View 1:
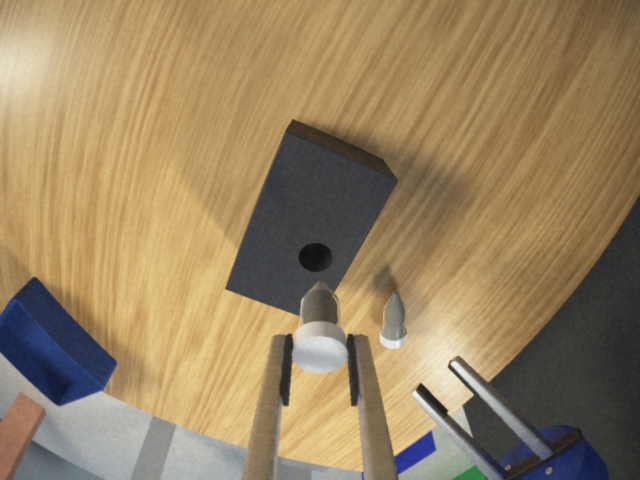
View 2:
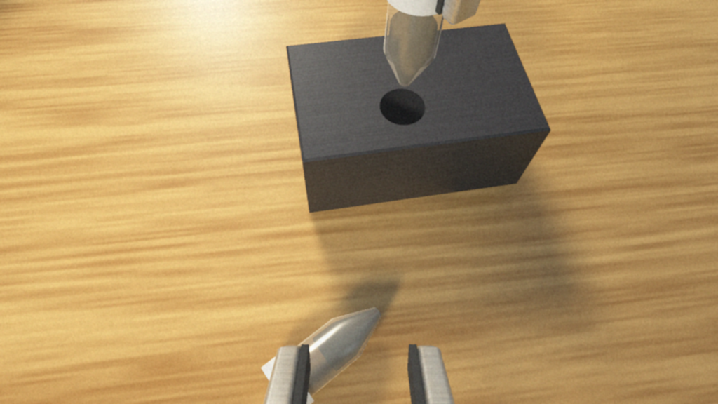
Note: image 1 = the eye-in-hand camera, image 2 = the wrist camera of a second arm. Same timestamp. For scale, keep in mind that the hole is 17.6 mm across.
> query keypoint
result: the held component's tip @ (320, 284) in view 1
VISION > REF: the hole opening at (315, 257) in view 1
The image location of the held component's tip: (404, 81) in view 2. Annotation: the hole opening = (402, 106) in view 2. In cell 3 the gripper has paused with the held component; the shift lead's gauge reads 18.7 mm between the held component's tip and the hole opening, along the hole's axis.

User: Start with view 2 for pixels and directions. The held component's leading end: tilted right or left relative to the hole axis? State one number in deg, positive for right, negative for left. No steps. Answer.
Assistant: 0
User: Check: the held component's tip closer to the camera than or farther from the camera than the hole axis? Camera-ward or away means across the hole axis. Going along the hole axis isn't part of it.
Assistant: closer
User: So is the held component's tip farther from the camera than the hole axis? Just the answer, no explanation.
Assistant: no
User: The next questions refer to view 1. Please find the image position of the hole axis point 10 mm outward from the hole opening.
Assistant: (315, 268)
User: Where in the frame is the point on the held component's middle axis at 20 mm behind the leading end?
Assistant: (320, 312)
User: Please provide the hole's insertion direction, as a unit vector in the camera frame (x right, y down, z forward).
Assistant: [0.00, -0.47, 0.89]
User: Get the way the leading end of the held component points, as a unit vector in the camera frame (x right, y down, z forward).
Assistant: [0.01, -0.47, 0.89]
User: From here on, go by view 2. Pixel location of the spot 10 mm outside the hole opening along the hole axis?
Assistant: (405, 89)
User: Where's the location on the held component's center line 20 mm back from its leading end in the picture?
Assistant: (411, 37)
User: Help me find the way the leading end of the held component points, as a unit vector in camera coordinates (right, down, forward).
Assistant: [-0.03, 0.47, 0.88]
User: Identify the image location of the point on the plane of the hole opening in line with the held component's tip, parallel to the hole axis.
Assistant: (398, 115)
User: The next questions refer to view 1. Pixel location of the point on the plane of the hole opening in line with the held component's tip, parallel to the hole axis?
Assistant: (320, 263)
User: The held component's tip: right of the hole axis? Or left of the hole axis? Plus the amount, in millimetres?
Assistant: 3 mm right
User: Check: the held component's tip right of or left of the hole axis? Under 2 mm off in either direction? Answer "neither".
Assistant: right
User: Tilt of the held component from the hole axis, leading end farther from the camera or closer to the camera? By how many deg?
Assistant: 0 degrees
